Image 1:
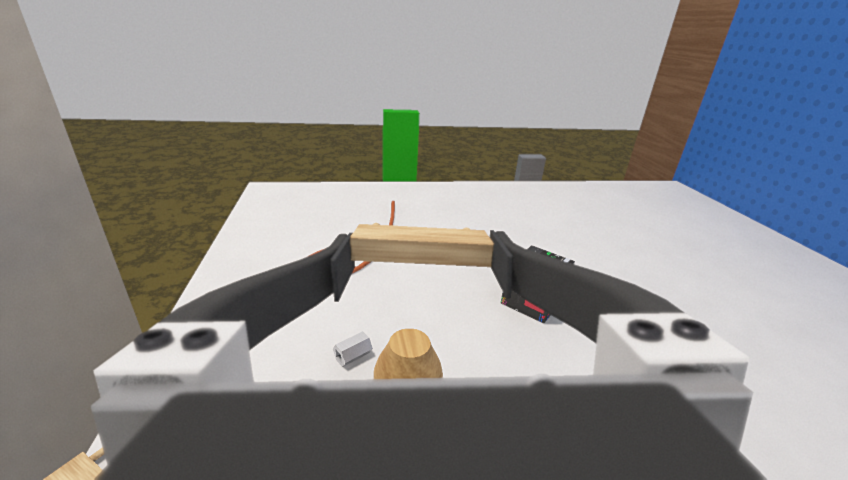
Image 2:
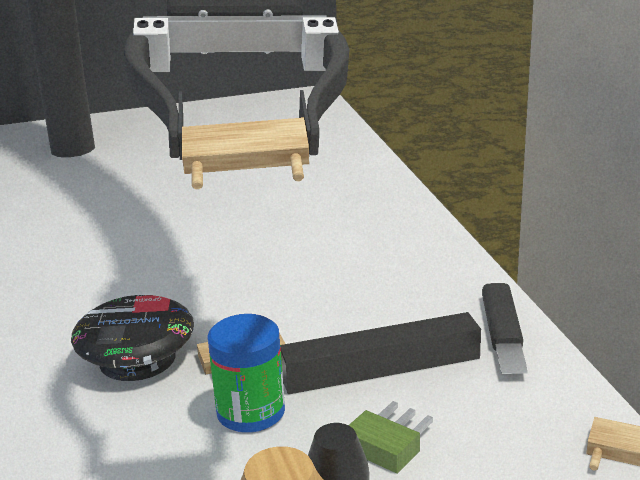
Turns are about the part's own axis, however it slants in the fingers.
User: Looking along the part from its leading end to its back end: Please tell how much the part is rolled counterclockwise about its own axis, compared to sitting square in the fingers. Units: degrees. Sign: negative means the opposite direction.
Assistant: 4
